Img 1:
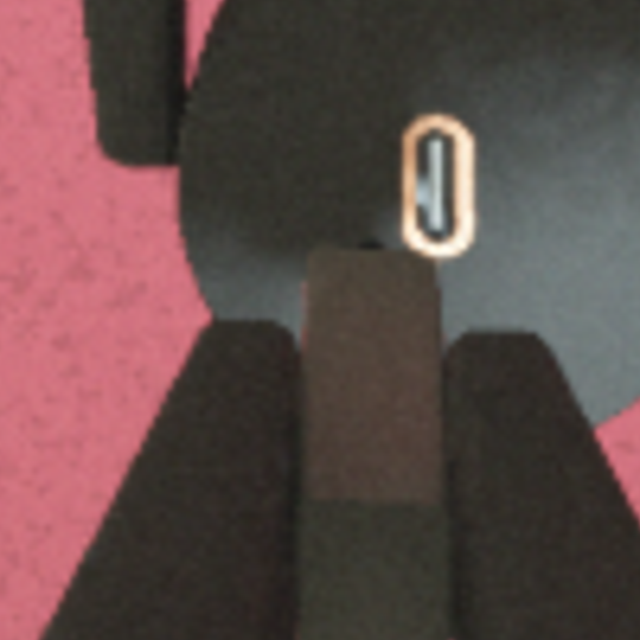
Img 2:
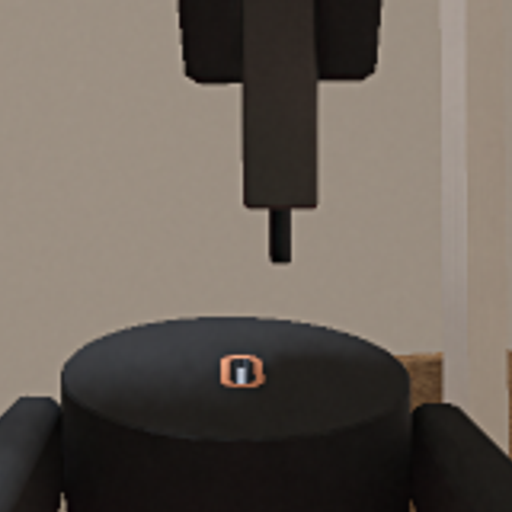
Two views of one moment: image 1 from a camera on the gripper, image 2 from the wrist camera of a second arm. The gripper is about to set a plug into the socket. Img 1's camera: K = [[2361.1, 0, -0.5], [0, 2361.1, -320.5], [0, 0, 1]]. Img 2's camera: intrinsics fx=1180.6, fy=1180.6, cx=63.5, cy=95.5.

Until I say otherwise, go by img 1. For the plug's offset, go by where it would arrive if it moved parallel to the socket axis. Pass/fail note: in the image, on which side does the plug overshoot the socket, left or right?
Left

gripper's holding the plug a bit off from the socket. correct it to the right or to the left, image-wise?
to the right

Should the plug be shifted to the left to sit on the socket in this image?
No

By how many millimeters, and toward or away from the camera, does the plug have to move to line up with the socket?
3.1 mm toward the camera.

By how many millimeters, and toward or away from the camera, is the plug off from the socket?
3.1 mm away from the camera.
